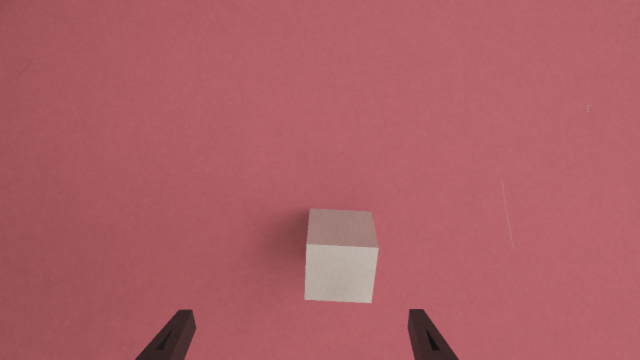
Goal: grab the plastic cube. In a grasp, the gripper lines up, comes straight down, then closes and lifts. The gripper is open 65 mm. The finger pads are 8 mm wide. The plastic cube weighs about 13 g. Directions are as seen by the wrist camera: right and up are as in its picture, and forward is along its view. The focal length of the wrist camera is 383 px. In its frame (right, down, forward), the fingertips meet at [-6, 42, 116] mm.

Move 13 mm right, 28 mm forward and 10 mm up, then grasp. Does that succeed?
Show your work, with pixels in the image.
Open fingertips: [253, 266] and [426, 265]
Their height above the table: 16 mm
Way in: clear.
The fingers overlap it by 9 mm from their tips.
Width at the pads: 24 mm
Once gripped, the pads press on it head-on.
Weight: about 13 g
Center of mass: [339, 253], 3 mm horizontally from the middle of where it's gripped
The pads can hold that.
Answer: Yes

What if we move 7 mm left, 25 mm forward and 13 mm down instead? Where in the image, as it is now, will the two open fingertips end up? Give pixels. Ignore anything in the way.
[197, 329] and [372, 329]

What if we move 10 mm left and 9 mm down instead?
[160, 348] and [373, 348]
